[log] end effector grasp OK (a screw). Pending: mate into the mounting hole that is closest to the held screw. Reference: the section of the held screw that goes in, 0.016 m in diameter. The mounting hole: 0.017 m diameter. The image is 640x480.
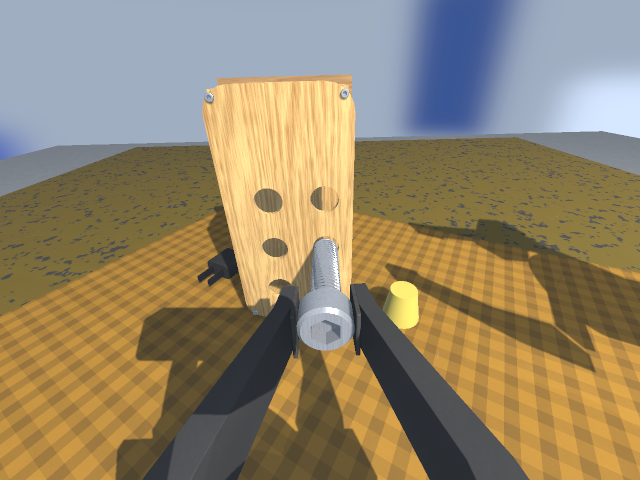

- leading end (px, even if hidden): (325, 248)
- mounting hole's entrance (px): (326, 247)
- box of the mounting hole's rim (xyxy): [313, 236, 338, 257]
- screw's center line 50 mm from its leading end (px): (325, 299)
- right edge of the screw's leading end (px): (336, 248)
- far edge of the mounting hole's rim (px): (326, 257)
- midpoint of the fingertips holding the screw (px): (324, 303)
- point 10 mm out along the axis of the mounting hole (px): (326, 255)
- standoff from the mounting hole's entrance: 1 mm
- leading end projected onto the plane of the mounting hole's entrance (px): (325, 248)
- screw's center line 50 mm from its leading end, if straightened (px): (328, 304)
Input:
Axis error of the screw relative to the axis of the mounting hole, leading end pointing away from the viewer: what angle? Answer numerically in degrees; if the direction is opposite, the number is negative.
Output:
3
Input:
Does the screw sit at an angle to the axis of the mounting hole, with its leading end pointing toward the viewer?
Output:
no
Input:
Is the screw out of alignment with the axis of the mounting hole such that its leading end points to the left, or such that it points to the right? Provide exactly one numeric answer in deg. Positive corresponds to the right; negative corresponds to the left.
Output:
2
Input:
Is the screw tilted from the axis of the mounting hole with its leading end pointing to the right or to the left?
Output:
right
